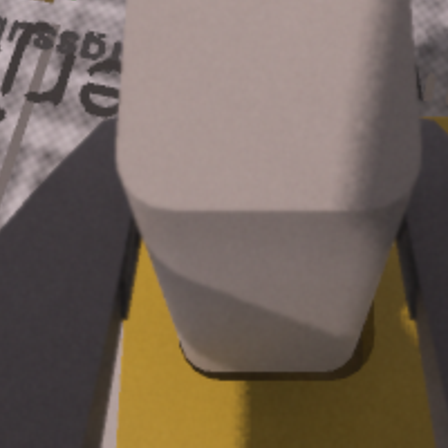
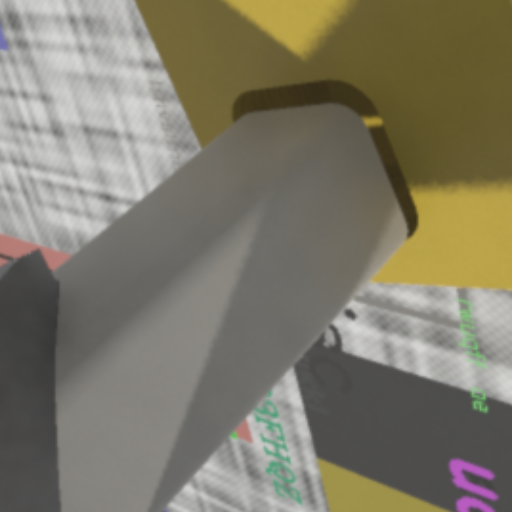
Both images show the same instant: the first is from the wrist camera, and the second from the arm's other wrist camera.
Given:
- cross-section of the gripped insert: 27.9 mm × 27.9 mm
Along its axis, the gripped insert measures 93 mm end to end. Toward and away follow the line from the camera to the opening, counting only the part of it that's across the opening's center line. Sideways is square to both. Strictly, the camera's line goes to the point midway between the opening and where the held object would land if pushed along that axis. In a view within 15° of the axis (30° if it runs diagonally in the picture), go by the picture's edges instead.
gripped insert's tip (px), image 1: [268, 278]
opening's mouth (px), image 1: [276, 276]
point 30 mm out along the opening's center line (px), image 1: [277, 229]
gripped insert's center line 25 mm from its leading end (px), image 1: [268, 240]
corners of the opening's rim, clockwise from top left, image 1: [183, 180], [368, 180], [377, 380], [176, 380]
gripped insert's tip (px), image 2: [318, 179]
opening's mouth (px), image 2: [320, 165]
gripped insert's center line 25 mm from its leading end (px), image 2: [234, 259]
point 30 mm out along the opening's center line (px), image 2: [218, 260]
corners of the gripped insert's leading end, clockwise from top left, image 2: [229, 115], [356, 100], [416, 249], [286, 246]
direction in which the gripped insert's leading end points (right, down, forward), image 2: [0.67, -0.48, 0.57]
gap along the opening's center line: 2.7 mm
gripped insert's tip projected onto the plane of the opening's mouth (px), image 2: [327, 171]
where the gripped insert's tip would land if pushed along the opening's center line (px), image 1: [268, 282]

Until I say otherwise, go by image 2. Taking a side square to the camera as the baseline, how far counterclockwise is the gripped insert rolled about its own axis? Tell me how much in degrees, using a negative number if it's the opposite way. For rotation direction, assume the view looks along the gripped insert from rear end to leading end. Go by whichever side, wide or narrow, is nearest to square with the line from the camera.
-31

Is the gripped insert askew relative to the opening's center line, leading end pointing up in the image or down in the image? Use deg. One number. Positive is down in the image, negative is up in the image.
0

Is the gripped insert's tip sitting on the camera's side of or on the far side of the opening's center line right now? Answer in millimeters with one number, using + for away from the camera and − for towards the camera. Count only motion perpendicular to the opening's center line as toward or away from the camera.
-0.2

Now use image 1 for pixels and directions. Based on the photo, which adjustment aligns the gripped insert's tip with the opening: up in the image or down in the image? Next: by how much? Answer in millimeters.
0.9 mm up

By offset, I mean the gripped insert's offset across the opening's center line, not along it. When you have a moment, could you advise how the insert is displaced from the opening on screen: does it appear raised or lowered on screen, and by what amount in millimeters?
Lowered, 0.9 mm
